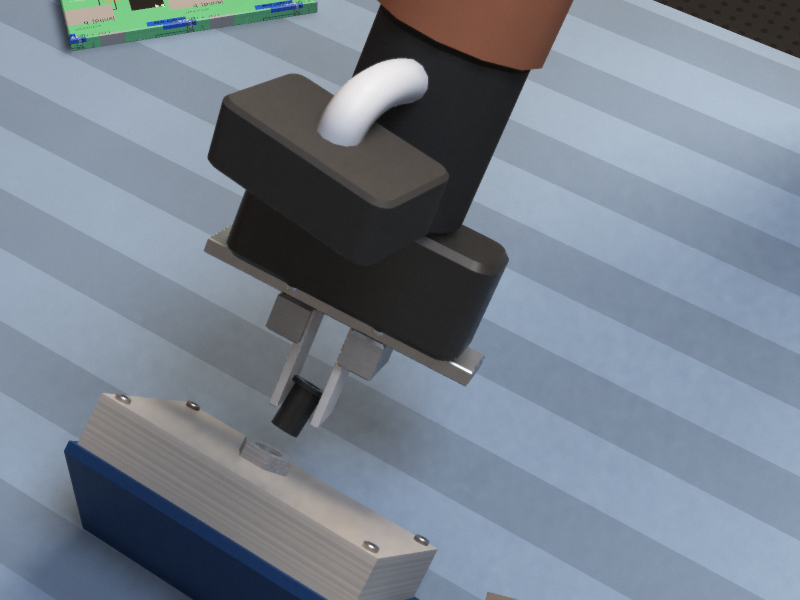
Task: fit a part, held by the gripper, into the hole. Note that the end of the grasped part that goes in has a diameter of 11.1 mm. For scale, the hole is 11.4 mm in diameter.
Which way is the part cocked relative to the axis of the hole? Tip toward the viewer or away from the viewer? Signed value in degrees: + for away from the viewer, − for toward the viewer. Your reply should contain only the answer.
-2.4
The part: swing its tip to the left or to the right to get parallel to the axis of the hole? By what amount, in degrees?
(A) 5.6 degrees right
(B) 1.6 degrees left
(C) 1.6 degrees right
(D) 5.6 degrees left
A
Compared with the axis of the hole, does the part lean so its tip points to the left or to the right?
Left
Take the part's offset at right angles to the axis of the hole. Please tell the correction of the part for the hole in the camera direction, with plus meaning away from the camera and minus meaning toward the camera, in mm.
-3.6 mm
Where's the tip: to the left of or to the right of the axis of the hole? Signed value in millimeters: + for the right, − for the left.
1.6
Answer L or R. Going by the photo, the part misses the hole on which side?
R
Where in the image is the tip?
[284, 429]
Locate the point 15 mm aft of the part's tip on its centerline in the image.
[306, 394]
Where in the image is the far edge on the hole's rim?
[270, 447]
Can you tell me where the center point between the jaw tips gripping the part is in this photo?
[300, 409]
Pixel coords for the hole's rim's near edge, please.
[267, 452]
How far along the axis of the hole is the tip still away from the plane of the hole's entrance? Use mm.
8.4 mm
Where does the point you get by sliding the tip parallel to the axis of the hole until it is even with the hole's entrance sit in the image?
[273, 450]
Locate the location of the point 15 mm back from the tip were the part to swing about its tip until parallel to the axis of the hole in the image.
[302, 392]
